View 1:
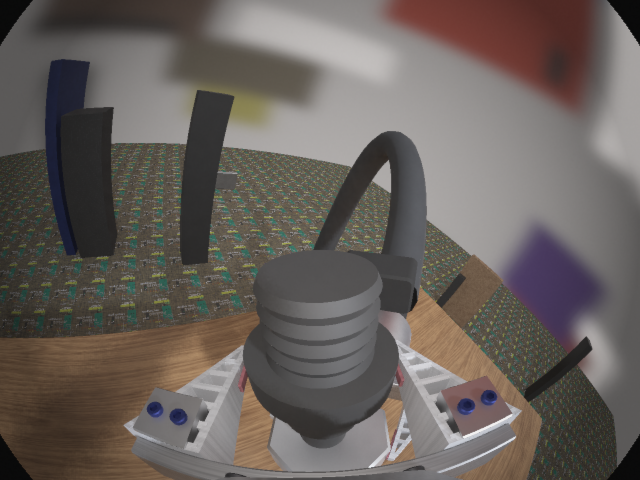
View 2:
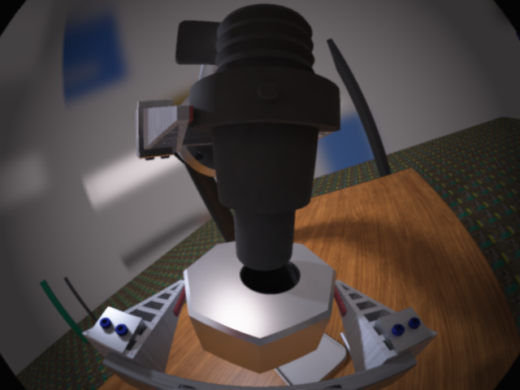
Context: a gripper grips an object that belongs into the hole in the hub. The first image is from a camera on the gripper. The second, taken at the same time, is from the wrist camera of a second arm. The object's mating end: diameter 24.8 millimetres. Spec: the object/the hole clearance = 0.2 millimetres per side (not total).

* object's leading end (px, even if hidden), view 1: x=323, y=429
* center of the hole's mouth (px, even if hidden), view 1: x=322, y=427
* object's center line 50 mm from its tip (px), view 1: x=320, y=376
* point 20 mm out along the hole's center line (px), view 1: x=321, y=411
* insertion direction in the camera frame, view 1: [0.03, 0.95, 0.30]
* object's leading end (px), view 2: x=264, y=254
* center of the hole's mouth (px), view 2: x=270, y=273
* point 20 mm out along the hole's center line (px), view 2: x=271, y=234
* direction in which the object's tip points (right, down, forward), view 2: [0.00, 0.96, 0.27]
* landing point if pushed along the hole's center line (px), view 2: x=264, y=267
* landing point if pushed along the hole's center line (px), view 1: x=323, y=435

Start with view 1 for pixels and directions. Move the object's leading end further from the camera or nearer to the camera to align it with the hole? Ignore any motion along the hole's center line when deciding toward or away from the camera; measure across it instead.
further

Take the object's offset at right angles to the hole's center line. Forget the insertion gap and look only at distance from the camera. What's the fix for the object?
Move it away from the camera.

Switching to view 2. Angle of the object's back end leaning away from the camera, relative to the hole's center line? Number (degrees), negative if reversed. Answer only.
0
